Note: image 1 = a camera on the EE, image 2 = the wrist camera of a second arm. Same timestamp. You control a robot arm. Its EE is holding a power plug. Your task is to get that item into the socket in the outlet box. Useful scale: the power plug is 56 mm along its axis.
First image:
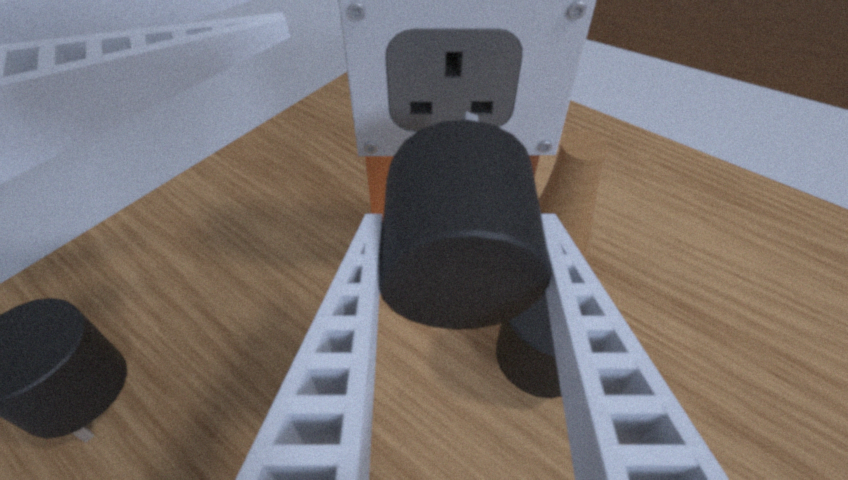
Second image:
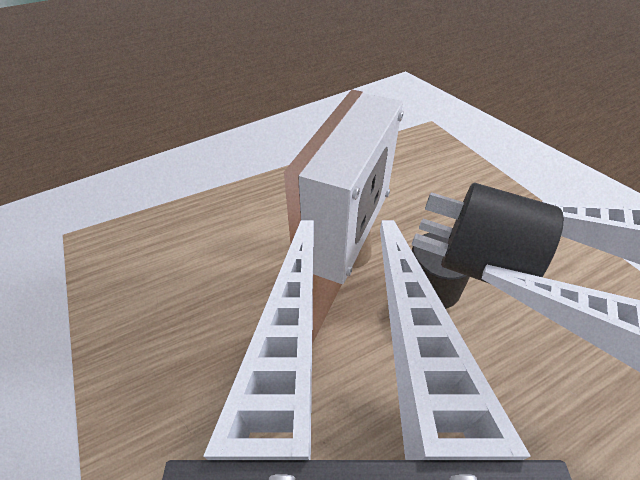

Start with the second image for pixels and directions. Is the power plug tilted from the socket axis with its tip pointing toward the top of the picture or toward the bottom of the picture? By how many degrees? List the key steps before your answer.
Tip at (422, 214)
50 mm back along its center line: (527, 247)
If it were straight, that would be at (529, 244)
The difference has a component of 4.1 px toward the bottom of the picture
At about 2.17 px/mm, that's 4.1 / 2.17 = 1.9 mm
Its back end leans asin(1.9 / 50) = 2° that way, so its tip points toward the top of the picture
So: Up, 2°
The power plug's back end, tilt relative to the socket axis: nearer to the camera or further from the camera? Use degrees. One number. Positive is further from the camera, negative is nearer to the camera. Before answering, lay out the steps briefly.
Tip at (422, 214)
50 mm back along its center line: (527, 247)
If it were straight, that would be at (529, 244)
The difference has a component of 0.3 px further from the camera
At about 0.5 px/mm, that's 0.3 / 0.5 = 0.6 mm
Its back end leans asin(0.6 / 50) = 1° that way, so its tip points nearer to the camera
So: 1
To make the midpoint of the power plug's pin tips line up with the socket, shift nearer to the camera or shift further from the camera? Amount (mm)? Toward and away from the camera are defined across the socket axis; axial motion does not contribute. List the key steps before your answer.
The second image: tip at (422, 214), socket at (371, 196)
The first image: tip at (456, 140), socket at (452, 84)
Let g be the gap along the axis, d the offset away from the second image's camera, and s the offset downward in the second image
s ≈ 2.0 mm
In the second image it looks 27.1 mm out along the axis: 0.98 g + 0.18 d = 27.1
In the first image it looks -0.4 mm across the axis (right is positive): 0.66 d - 0.75 s = -0.4
Solving: g = 27.3 mm, d = 1.7 mm
So: Nearer, 1.7 mm
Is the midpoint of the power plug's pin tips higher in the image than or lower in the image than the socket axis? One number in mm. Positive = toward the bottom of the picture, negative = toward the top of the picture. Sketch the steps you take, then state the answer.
Tip at (422, 214), socket at (371, 196)
Gap along the axis ≈ 27.2 mm
Pushed straight in, it lands at (371, 199)
Its miss has a component of 3.9 px toward the bottom of the picture
Scale that way ≈ 1.94 px/mm
Offset = 3.9 / 1.94 = 2.0 mm
So: 2.0
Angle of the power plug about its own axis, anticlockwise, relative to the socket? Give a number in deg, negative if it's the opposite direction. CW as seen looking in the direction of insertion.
-21
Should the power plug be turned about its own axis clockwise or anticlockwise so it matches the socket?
Anticlockwise
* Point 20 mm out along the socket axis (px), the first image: (455, 119)
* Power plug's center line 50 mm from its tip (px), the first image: (462, 269)
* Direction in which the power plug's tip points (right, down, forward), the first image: [0.01, -0.78, 0.62]
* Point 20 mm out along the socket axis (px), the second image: (409, 206)
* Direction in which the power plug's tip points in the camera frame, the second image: [-0.91, -0.33, 0.26]
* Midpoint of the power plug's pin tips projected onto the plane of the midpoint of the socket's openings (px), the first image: (452, 91)
